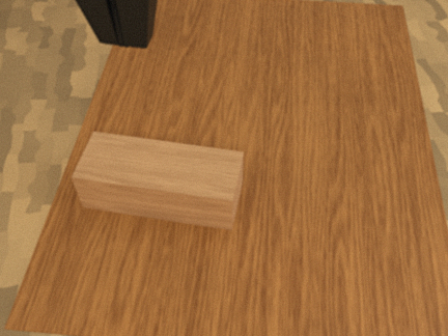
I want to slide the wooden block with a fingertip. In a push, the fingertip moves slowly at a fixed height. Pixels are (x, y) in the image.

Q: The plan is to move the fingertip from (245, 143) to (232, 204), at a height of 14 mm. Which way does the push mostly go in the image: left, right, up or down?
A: down

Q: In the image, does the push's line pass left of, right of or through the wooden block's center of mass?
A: Right of it

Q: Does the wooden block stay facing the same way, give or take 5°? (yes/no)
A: no
